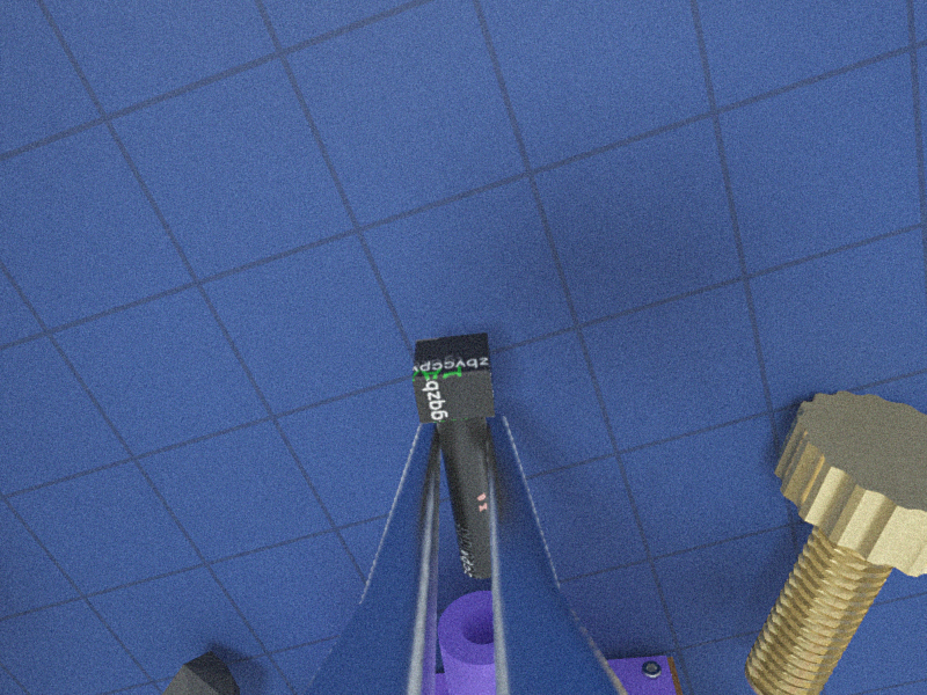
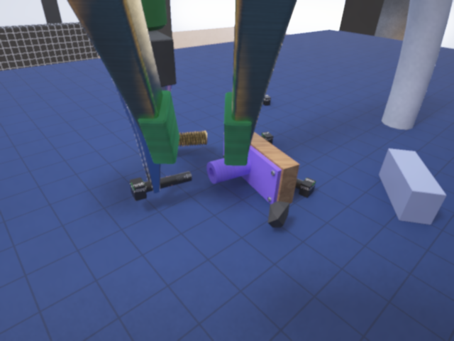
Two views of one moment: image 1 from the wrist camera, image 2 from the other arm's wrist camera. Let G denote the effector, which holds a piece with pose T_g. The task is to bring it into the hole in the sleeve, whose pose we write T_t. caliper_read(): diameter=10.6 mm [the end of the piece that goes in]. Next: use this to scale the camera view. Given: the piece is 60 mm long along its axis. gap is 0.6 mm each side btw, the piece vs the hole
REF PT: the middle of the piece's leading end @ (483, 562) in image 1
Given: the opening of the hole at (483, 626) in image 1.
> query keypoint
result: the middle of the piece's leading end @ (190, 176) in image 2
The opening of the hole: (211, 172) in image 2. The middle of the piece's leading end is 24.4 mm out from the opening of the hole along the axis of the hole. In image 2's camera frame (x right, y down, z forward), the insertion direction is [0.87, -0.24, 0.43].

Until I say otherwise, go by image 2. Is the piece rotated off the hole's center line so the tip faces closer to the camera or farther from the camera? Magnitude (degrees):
Farther, 1°

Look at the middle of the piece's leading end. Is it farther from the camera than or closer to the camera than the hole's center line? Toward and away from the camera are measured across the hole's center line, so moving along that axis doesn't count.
Farther

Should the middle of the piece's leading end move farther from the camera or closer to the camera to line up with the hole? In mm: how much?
Closer, 1 mm
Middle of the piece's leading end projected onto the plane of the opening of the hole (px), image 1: (492, 630)

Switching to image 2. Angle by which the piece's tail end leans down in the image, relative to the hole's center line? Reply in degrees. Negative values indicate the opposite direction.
-1
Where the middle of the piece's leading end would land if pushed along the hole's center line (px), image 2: (210, 170)
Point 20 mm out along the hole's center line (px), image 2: (194, 177)

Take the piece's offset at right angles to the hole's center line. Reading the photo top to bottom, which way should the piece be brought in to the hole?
Toward the bottom
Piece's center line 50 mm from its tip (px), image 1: (457, 395)
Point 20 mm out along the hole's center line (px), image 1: (475, 570)

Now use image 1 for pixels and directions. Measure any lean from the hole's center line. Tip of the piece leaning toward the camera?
No

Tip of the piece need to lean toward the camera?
Yes

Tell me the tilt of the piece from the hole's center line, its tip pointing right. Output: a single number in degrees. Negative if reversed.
+1
